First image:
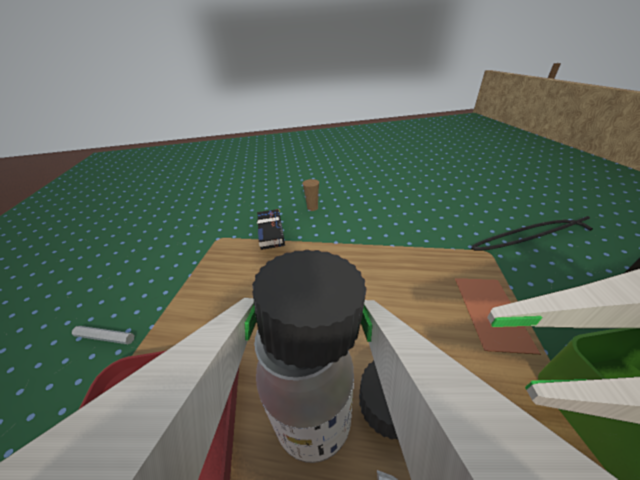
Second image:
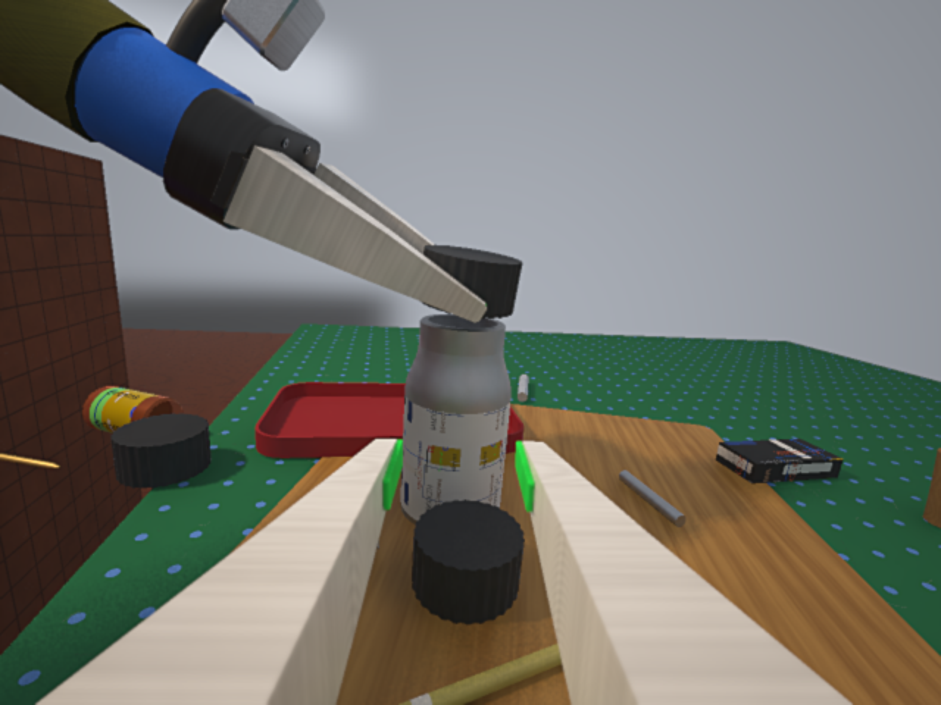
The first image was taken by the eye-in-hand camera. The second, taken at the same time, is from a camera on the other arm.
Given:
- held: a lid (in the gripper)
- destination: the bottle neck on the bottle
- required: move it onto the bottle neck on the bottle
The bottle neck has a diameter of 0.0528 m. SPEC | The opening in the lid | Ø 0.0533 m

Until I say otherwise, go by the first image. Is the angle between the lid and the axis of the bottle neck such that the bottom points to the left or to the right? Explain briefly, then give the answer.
Bottom at (308, 321)
30 mm back along its center line: (309, 281)
If it were straight, that would be at (304, 285)
The difference has a component of 5.9 px to the right
At about 1.99 px/mm, that's 5.9 / 1.99 = 3.0 mm
Its upper end leans asin(3.0 / 30) = 6° that way, so its bottom points to the left
Final answer: left
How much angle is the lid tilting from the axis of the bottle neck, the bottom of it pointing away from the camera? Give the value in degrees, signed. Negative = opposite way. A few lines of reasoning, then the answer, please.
Bottom at (308, 321)
30 mm back along its center line: (309, 281)
If it were straight, that would be at (304, 285)
The difference has a component of 2.8 px further from the camera
At about 1.46 px/mm, that's 2.8 / 1.46 = 1.9 mm
Its upper end leans asin(1.9 / 30) = 4° that way, so its bottom points nearer to the camera
Final answer: -4
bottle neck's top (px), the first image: (298, 334)
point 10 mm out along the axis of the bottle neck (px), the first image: (297, 324)
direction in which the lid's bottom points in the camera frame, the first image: [-0.03, 0.83, 0.56]
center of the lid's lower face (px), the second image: (465, 304)
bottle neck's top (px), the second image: (463, 321)
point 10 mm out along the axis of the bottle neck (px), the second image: (464, 305)
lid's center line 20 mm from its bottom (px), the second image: (471, 271)
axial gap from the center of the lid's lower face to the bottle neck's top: 11.2 mm
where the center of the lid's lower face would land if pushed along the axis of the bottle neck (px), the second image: (464, 323)
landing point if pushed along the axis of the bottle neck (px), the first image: (310, 332)
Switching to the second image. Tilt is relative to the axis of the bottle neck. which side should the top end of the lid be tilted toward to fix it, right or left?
left
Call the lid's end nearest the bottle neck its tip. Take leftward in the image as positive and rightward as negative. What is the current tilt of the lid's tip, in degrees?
5°
